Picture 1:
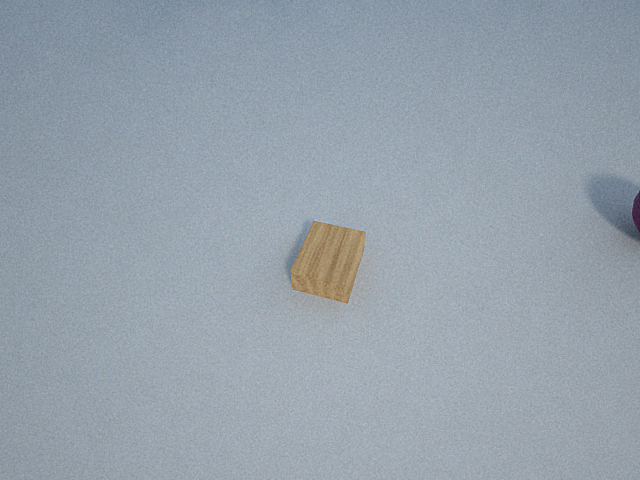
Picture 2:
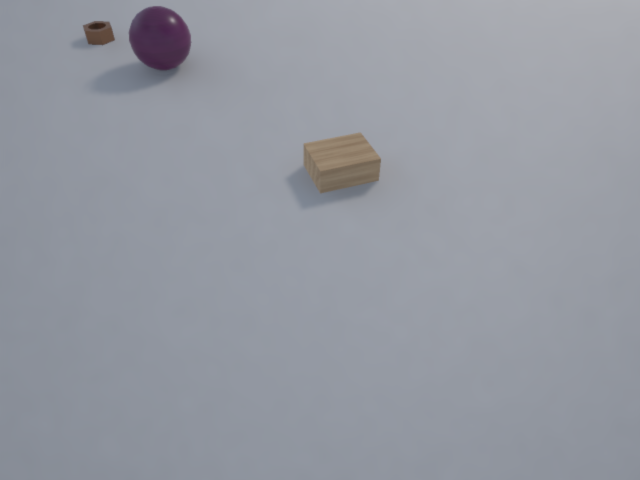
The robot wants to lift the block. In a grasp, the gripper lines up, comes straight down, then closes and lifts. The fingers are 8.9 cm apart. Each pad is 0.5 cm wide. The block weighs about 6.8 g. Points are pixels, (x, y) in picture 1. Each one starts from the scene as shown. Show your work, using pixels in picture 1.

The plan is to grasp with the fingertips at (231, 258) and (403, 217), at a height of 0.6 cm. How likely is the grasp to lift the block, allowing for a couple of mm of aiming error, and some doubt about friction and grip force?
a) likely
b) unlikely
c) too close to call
Way in: clear.
The fingers overlap it by 0.8 cm from their tips.
They meet a corner or a slope.
That's too steep for friction to hold.
Answer: b

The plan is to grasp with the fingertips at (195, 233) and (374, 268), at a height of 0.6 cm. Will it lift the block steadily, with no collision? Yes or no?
Way in: clear.
The fingers overlap it by 0.7 cm from their tips.
Width at the pads: 2.6 cm
Once gripped, the pads press on it head-on.
Weight: about 6.8 g
Center of mass: (329, 260), 0.1 cm horizontally from the middle of where it's gripped
The pads can hold that.
Answer: Yes

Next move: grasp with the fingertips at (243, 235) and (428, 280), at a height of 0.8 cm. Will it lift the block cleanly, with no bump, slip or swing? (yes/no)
Way in: clear.
The fingers overlap it by 0.6 cm from their tips.
Width at the pads: 2.5 cm
Once gripped, the pads press on it head-on.
Weight: about 6.8 g
Center of mass: (329, 260), 0.1 cm horizontally from the middle of where it's gripped
The pads can hold that.
Answer: yes

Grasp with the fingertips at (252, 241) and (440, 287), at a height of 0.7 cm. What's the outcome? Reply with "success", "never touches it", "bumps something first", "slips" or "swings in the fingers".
Way in: clear.
The fingers overlap it by 0.7 cm from their tips.
Width at the pads: 2.5 cm
Once gripped, the pads press on it head-on.
Weight: about 6.8 g
Center of mass: (329, 260), 0.0 cm horizontally from the middle of where it's gripped
The pads can hold that.
Answer: success

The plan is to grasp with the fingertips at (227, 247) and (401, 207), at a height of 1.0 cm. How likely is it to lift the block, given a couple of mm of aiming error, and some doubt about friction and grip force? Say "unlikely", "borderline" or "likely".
Way in: clear.
The fingers overlap it by 0.4 cm from their tips.
They only catch its edge, so the first finger pushes it aside.
Answer: unlikely

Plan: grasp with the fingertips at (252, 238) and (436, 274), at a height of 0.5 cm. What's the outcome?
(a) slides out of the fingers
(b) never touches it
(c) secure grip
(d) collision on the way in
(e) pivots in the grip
Way in: clear.
The fingers overlap it by 0.9 cm from their tips.
Width at the pads: 2.5 cm
Once gripped, the pads press on it head-on.
Weight: about 6.8 g
Center of mass: (329, 260), 0.5 cm horizontally from the middle of where it's gripped
The pads can hold that.
Answer: c

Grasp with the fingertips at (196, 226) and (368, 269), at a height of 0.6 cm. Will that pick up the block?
Way in: clear.
The fingers overlap it by 0.7 cm from their tips.
Width at the pads: 2.5 cm
Once gripped, the pads press on it head-on.
Weight: about 6.8 g
Center of mass: (329, 260), 0.1 cm horizontally from the middle of where it's gripped
The pads can hold that.
Answer: Yes

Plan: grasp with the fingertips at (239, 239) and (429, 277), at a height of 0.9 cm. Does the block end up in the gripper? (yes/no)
Way in: clear.
The fingers overlap it by 0.5 cm from their tips.
Width at the pads: 2.5 cm
Once gripped, the pads press on it head-on.
Weight: about 6.8 g
Center of mass: (329, 260), 0.0 cm horizontally from the middle of where it's gripped
The pads can hold that.
Answer: yes
